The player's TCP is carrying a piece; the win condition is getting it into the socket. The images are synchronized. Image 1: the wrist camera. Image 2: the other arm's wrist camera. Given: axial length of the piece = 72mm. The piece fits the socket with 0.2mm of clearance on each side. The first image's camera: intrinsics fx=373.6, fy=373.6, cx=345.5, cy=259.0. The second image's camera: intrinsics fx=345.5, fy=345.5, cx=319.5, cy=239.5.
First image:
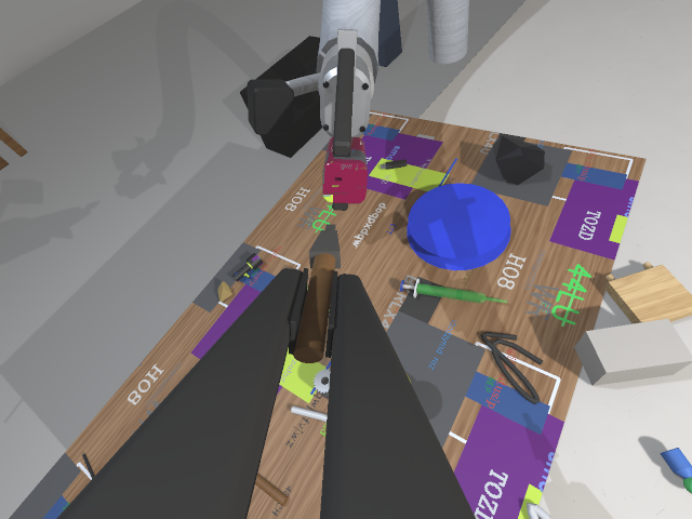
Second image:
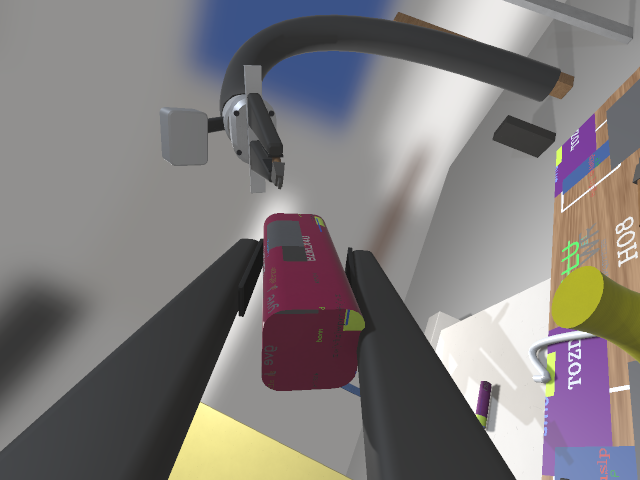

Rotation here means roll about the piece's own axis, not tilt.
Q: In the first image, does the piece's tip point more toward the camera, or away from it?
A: away

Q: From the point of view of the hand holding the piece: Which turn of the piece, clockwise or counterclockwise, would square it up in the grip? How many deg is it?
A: 7° clockwise
